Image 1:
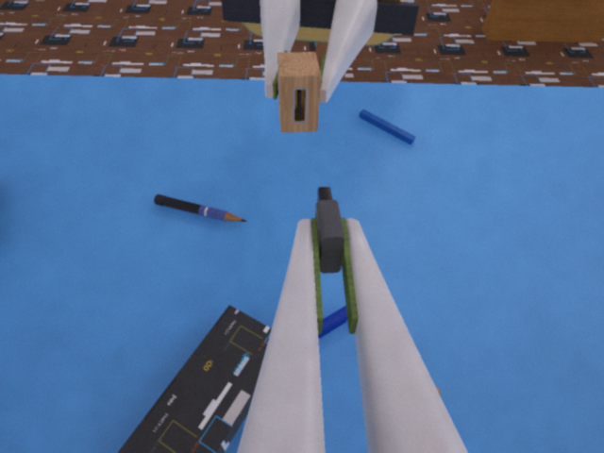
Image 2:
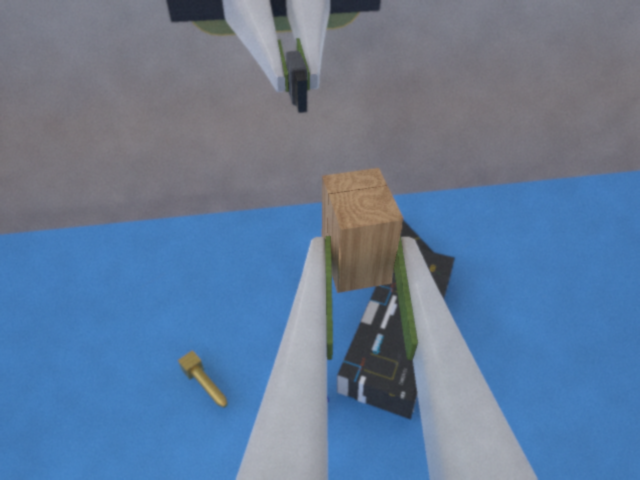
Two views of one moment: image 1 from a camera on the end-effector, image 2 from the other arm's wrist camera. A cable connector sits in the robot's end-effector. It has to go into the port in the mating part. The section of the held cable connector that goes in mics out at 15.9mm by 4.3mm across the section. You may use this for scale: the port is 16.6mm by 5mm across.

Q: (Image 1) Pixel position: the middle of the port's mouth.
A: (299, 105)
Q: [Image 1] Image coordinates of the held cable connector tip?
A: (322, 203)
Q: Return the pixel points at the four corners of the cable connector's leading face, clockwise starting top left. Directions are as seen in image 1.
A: (317, 186), (330, 186), (327, 219), (315, 219)
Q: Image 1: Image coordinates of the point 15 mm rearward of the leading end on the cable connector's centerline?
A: (328, 233)
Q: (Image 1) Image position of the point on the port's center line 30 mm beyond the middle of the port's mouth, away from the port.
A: (306, 143)
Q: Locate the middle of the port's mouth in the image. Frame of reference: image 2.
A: (348, 206)
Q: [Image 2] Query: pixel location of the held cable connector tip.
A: (302, 97)
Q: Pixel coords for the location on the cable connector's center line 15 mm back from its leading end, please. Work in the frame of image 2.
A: (296, 79)
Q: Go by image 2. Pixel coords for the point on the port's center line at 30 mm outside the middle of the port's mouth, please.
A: (328, 153)
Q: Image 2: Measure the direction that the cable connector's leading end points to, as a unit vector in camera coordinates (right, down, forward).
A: [0.21, 0.74, -0.65]
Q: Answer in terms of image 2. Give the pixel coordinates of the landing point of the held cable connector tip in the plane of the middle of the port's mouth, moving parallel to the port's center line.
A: (342, 202)
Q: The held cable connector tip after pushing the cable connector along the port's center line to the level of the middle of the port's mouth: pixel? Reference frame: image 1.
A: (304, 101)
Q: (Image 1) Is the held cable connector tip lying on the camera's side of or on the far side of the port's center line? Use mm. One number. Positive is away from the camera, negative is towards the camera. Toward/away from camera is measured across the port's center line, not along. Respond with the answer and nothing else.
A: -2
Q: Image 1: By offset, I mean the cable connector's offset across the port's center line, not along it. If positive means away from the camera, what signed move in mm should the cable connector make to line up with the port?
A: +2 mm
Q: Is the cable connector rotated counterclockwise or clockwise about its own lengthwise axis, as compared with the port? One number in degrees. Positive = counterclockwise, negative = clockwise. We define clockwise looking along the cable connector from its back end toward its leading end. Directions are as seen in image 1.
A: 0
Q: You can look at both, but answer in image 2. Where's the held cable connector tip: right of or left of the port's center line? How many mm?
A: 1 mm left
